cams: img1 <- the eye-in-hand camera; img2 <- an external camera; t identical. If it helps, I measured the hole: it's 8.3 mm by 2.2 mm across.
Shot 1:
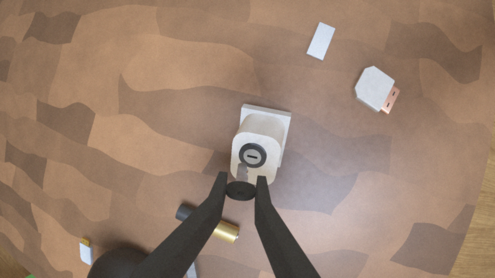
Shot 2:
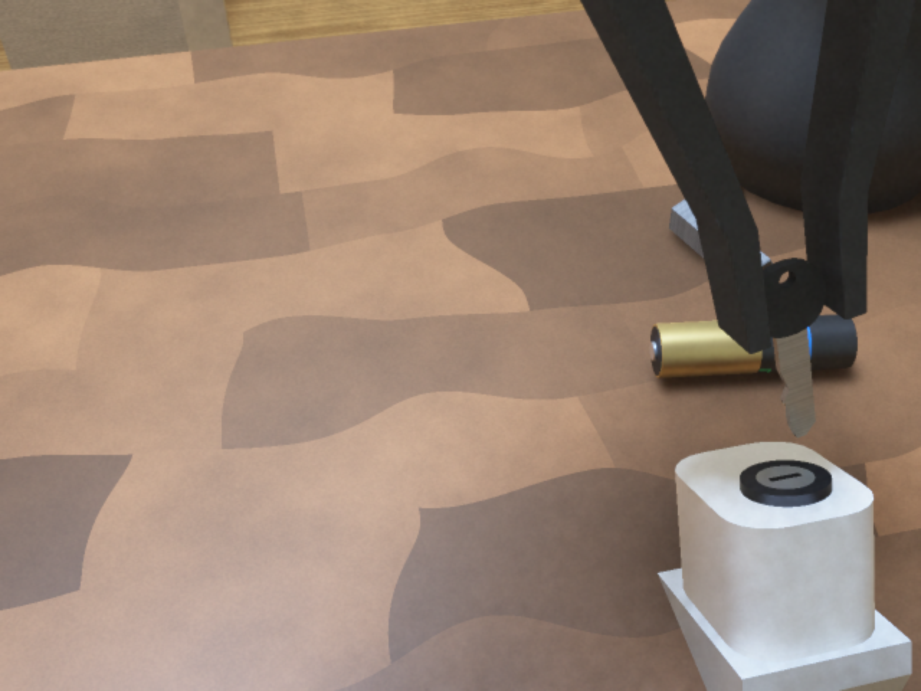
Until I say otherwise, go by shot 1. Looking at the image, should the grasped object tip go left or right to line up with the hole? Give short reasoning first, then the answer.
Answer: Tip at (243, 163), hole at (252, 156)
Gap along the axis ≈ 10.4 mm
Pushed straight in, it lands at (246, 155)
Its miss has a component of 5.4 px left
Scale that way ≈ 1.28 px/mm
Offset = 5.4 / 1.28 = 4.2 mm
So: right
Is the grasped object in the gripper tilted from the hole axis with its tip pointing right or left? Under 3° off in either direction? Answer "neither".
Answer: left
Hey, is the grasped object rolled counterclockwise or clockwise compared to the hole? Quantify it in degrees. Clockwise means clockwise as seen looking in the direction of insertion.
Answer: counterclockwise, 2°
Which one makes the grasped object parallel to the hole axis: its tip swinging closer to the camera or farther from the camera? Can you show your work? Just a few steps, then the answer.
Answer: Tip at (243, 163)
30 mm back along its center line: (241, 183)
If it were straight, that would be at (233, 189)
The difference has a component of 7.7 px closer to the camera
At about 1.11 px/mm, that's 7.7 / 1.11 = 6.9 mm
Its back end leans asin(6.9 / 30) = 13° that way, so its tip points farther from the camera
So: closer
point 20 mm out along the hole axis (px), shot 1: (246, 172)
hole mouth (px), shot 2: (785, 477)
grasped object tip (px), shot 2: (799, 434)
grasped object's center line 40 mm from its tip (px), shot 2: (785, 292)
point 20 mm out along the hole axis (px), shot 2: (782, 401)
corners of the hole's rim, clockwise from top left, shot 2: (767, 478), (798, 472), (802, 475), (771, 481)
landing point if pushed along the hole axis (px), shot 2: (800, 473)
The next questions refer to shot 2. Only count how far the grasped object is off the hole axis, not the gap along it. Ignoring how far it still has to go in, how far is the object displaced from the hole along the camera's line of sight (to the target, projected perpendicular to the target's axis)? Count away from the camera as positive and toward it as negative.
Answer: +2.3 mm
